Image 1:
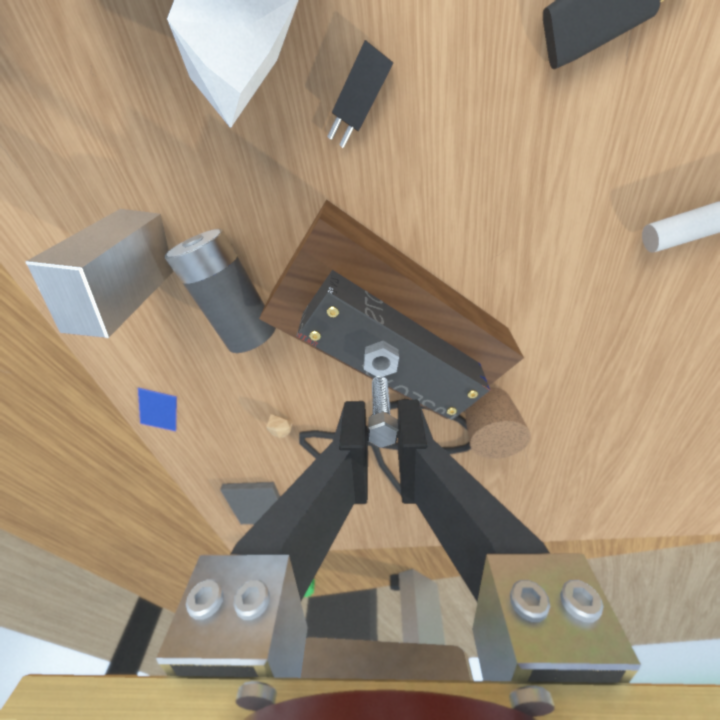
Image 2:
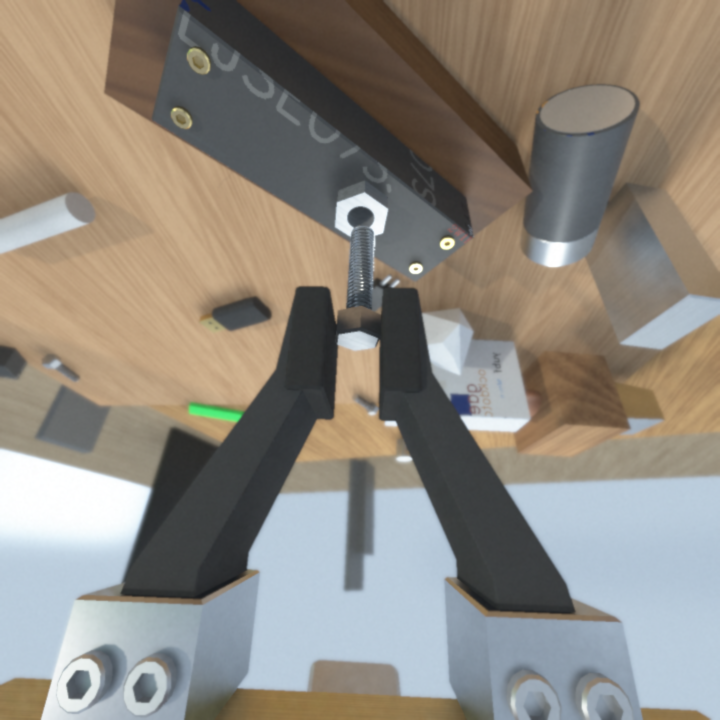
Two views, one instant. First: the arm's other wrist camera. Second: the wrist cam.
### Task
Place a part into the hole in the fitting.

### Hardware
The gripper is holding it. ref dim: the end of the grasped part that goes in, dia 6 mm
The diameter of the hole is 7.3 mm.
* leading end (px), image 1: (379, 381)
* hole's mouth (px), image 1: (381, 363)
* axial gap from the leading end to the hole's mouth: 8.4 mm
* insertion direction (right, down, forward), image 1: [0.02, -0.62, 0.78]

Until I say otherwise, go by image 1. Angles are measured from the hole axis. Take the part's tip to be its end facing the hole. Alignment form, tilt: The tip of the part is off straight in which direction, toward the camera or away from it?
The tip is off straight by 8° away from the camera.

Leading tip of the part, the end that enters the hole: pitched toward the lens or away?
Away
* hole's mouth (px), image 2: (360, 218)
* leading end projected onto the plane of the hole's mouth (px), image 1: (379, 367)

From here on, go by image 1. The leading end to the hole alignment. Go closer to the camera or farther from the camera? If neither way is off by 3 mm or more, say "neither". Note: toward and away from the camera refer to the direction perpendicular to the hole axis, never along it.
neither

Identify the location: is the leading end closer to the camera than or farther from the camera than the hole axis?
farther
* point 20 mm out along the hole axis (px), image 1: (382, 399)
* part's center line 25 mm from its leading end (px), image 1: (382, 426)
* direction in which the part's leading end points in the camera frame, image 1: [0.02, -0.52, 0.86]
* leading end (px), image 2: (362, 233)
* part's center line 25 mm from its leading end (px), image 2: (358, 322)
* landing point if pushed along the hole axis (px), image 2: (363, 211)

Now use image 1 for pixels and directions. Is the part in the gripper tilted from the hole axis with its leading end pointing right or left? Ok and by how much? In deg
left, 1 degree
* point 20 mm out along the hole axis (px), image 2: (358, 274)

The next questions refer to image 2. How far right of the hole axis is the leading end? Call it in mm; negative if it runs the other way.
0.7

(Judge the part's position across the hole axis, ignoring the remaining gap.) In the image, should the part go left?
Yes

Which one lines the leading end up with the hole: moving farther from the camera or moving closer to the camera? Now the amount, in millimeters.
farther, 2.2 mm

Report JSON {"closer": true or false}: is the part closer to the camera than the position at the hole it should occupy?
{"closer": true}
